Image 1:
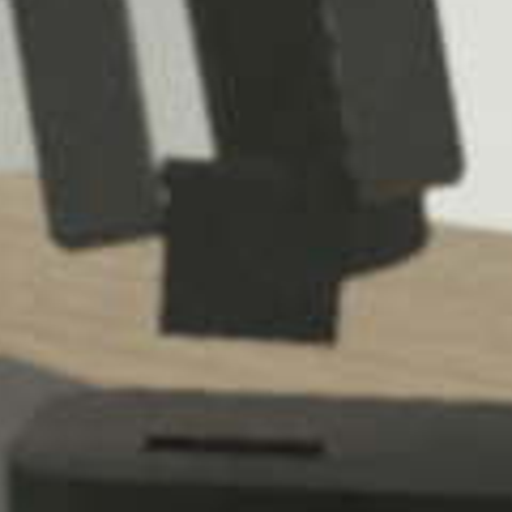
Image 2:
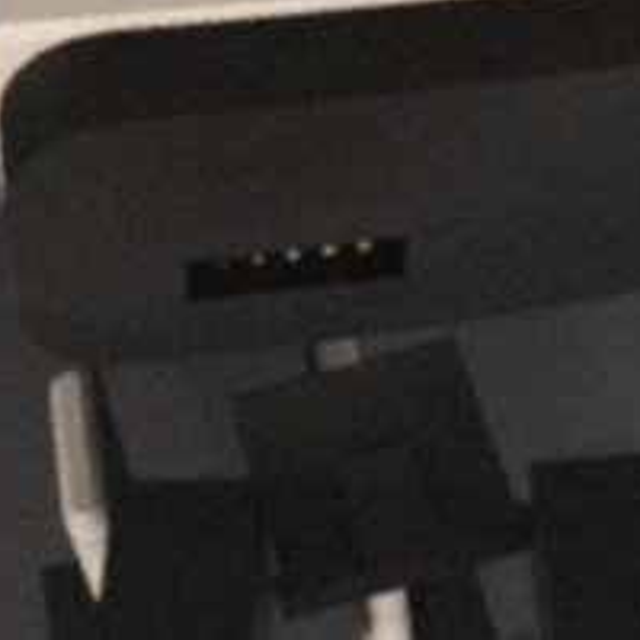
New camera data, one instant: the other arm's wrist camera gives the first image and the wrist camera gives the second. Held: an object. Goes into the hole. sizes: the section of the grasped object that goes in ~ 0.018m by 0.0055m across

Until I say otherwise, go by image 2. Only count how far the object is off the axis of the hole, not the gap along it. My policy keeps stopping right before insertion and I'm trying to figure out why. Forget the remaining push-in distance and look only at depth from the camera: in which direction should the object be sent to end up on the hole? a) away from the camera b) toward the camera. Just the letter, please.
a
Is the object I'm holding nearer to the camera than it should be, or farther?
It's nearer than it should be.
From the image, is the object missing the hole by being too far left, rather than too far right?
No
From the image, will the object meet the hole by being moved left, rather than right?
Yes
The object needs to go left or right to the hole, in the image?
Left
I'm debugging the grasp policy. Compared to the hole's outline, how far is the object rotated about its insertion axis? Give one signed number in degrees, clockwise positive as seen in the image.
-8°
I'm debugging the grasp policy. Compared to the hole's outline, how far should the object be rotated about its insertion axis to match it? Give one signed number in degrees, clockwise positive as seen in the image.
8°
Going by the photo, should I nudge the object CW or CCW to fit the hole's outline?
Nudge it 8° CW.
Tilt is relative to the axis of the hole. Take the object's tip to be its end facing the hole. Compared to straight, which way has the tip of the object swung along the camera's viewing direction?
Toward the camera
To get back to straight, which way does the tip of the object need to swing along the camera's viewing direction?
Away from the camera
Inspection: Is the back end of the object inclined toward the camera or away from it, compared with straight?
The back end is inclined 5° away from the camera.
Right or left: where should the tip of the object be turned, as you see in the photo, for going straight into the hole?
right
